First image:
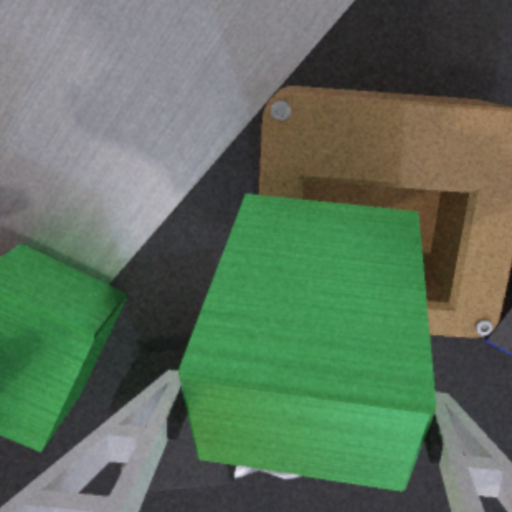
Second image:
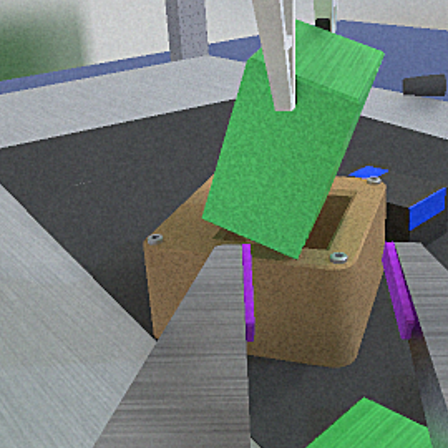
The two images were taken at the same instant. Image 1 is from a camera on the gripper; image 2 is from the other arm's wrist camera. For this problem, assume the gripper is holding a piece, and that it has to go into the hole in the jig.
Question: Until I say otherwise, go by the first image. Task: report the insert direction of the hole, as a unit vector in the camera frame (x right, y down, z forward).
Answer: [0.02, -0.30, 0.95]
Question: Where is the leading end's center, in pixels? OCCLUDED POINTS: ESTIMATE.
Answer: (327, 246)
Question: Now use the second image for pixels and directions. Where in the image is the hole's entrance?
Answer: (289, 213)
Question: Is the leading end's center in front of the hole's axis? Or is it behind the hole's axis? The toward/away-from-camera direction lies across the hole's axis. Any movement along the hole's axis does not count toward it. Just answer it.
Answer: In front
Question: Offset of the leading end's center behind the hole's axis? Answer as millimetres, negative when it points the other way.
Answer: -16
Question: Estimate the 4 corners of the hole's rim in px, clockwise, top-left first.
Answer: (262, 185), (352, 191), (324, 247), (218, 237)
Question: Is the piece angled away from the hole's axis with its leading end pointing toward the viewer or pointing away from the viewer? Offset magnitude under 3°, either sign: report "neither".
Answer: Away
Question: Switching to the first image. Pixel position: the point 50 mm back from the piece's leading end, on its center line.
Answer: (306, 395)
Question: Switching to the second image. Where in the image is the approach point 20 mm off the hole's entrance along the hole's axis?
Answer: (288, 164)
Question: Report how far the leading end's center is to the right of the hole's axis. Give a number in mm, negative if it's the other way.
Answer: -8
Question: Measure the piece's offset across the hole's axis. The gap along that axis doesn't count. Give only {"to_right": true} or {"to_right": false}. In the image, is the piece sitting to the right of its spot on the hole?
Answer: {"to_right": false}
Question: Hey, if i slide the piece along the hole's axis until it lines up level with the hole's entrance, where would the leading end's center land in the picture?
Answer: (270, 231)
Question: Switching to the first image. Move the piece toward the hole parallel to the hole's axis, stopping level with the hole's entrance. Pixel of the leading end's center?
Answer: (325, 234)
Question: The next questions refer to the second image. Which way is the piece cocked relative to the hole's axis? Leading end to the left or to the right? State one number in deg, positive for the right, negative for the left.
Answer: -18
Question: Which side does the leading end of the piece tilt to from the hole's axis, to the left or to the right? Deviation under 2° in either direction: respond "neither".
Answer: Left
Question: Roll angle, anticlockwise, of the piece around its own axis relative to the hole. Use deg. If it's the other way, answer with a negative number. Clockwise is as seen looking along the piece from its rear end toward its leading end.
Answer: +1
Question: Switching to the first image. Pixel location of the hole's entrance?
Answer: (380, 246)
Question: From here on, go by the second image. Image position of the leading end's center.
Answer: (269, 206)
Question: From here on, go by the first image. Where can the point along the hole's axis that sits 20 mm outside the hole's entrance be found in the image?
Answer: (390, 271)
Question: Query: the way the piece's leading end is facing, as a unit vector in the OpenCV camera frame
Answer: [0.14, -0.62, 0.78]
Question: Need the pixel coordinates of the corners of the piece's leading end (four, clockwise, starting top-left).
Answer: (249, 194), (414, 211), (396, 292), (253, 275)
